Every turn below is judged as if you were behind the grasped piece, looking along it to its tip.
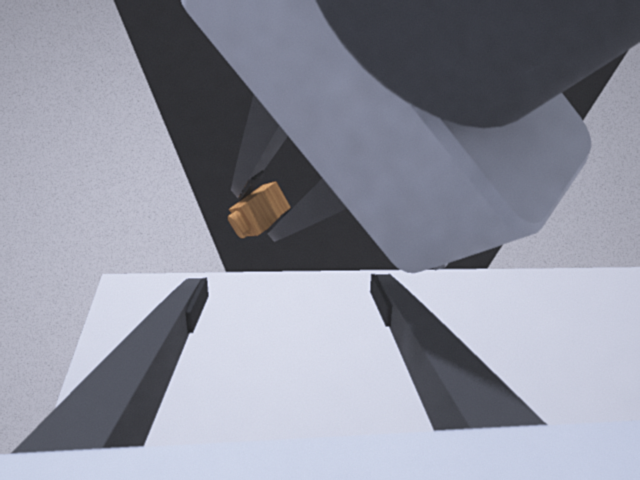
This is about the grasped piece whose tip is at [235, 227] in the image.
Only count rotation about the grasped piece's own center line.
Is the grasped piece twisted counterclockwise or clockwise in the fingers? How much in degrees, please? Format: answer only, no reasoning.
Counterclockwise, 19°

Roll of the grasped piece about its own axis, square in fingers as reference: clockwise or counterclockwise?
Counterclockwise
